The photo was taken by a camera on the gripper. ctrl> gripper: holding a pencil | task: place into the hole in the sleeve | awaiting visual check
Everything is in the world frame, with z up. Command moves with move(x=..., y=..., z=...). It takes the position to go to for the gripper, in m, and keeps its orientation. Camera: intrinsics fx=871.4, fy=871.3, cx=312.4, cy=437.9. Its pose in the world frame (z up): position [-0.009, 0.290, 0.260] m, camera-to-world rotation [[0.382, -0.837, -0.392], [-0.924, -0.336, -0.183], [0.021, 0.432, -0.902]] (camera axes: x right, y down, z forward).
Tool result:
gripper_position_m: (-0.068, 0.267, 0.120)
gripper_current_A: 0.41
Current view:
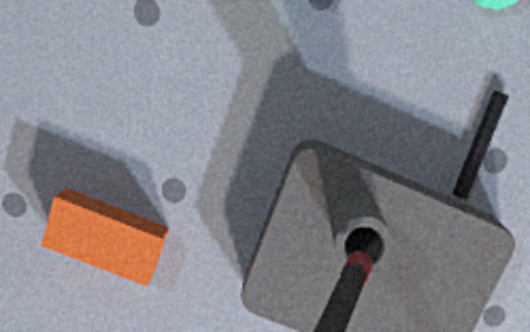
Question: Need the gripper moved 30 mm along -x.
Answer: move(x=-0.098, y=0.267, z=0.120)
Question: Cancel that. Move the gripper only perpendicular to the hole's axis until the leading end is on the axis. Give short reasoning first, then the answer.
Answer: Now at (-0.068, 0.267, 0.120)
Move by (0.004, 0.000, 0.000)
x: -0.068 + 0.004 = -0.064
y: 0.267 + 0.000 = 0.267
z: 0.120 + 0.000 = 0.120
So: move(x=-0.064, y=0.267, z=0.120)
